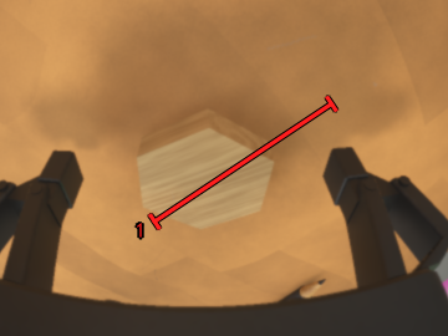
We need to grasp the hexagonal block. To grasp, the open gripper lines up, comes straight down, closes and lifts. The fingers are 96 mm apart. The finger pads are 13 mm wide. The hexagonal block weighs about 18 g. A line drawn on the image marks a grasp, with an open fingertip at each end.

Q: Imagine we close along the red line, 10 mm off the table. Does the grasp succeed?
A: Yes
